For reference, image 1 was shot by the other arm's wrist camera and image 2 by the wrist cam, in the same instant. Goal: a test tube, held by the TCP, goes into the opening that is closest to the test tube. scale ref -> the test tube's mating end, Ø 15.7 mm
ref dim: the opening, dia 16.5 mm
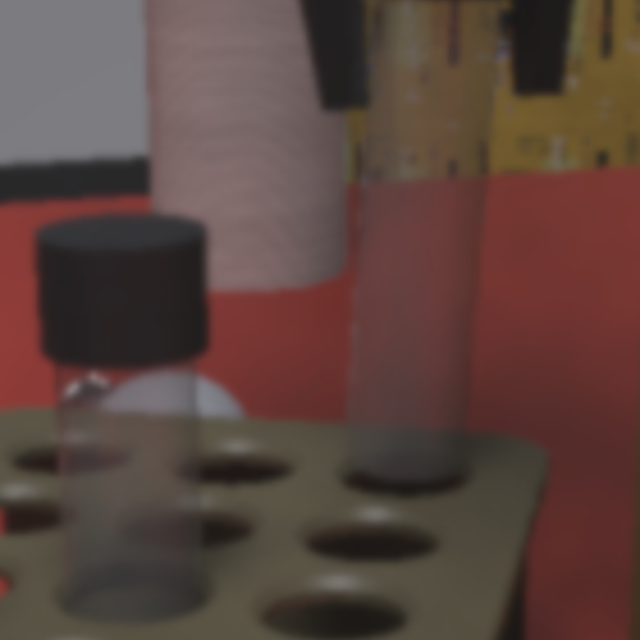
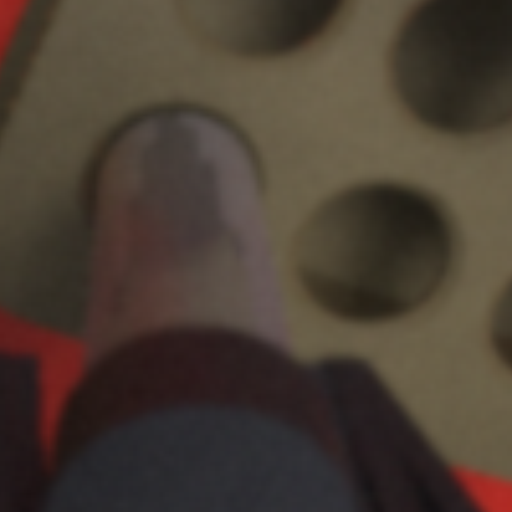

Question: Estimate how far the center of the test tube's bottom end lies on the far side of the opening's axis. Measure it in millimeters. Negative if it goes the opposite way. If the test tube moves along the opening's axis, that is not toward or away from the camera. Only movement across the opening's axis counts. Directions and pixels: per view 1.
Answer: -1.0

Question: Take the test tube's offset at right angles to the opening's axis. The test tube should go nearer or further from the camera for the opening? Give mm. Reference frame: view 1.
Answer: Further, 1.0 mm.

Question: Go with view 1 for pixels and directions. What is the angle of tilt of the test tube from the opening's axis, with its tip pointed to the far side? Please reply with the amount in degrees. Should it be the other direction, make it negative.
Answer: +4

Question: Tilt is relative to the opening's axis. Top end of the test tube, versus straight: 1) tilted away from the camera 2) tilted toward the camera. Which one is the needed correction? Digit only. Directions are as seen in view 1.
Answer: 1

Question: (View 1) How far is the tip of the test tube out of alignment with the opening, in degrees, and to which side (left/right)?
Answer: 3 degrees, left
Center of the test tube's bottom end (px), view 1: [403, 464]
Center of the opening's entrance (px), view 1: [403, 473]
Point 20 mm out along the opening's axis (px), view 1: [405, 329]
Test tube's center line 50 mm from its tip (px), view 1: [430, 93]
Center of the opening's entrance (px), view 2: [172, 187]
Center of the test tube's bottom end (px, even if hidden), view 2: [176, 185]
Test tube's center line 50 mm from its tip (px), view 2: [189, 376]
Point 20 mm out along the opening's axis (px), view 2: [185, 265]
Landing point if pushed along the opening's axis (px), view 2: [175, 179]
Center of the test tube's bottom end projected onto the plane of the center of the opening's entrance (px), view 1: [403, 475]

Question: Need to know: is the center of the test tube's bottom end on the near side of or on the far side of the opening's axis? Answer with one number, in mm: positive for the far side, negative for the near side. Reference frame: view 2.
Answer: -0.9
